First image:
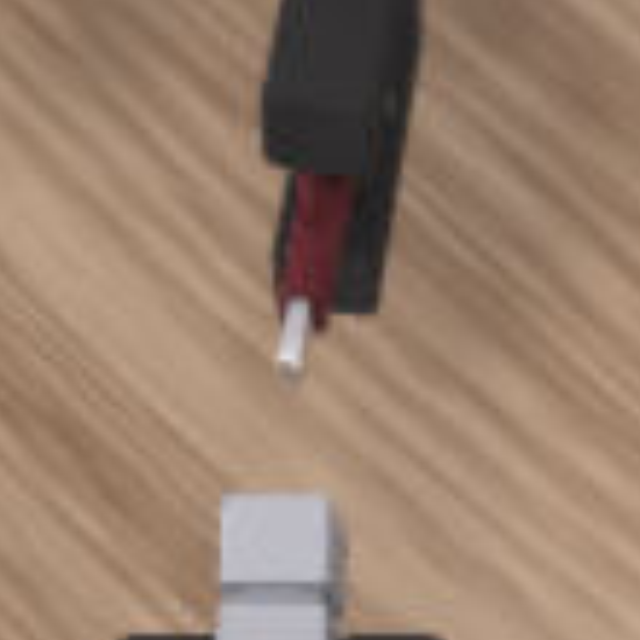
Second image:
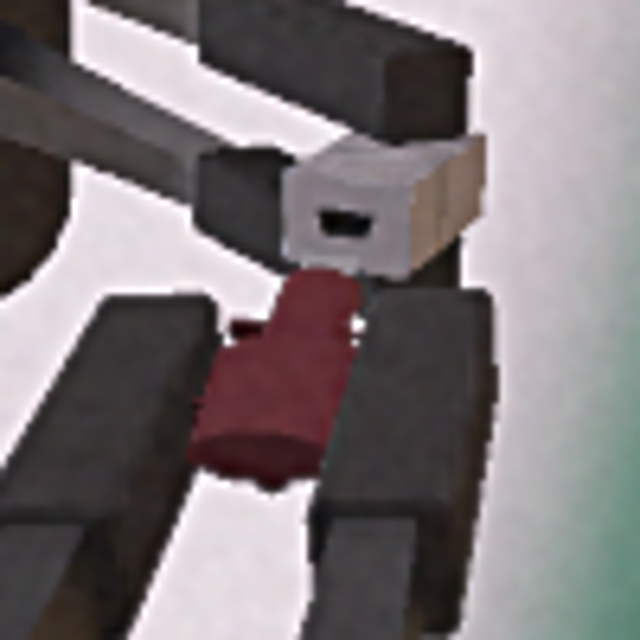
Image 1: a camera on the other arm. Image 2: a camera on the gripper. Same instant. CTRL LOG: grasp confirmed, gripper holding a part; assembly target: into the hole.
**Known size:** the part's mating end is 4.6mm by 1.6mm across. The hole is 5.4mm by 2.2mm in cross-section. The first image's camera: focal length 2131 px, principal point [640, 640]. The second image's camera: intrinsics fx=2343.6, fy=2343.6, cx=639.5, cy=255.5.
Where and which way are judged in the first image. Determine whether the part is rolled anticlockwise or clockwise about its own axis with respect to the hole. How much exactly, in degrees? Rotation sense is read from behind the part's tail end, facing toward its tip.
Unclear from this view: probably between 9° clockwise and 23° anticlockwise. I'd look again from closer, or from another side.

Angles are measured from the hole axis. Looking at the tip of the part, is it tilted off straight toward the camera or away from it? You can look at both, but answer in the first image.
Toward

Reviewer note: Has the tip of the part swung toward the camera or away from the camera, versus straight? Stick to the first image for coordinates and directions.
The tip has swung 13° toward the camera.

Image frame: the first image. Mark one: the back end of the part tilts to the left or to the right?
right

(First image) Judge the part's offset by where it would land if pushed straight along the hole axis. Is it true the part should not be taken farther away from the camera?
Yes

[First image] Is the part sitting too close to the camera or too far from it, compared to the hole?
Too far

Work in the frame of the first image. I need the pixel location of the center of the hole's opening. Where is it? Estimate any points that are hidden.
[287, 514]

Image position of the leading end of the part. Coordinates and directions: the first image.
[291, 374]

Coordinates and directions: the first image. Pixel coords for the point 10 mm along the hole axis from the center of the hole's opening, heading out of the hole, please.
[292, 403]

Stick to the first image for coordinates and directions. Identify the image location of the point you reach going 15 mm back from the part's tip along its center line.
[316, 240]

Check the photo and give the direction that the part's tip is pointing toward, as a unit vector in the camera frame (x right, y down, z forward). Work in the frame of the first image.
[-0.08, 0.88, -0.47]

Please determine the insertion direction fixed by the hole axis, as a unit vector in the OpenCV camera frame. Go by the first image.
[0.00, 0.97, -0.24]

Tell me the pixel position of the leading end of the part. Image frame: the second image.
[332, 264]

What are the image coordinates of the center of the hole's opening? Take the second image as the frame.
[344, 224]

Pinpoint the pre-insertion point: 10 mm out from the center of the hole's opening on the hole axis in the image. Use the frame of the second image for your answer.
[302, 253]

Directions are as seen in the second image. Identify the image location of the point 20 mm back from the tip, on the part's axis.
[296, 360]

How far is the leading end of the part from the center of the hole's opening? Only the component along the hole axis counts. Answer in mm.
14.4 mm

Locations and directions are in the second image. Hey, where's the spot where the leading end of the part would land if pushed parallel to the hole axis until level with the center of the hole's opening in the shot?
[392, 221]

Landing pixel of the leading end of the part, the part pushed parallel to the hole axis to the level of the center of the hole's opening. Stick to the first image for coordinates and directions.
[285, 529]
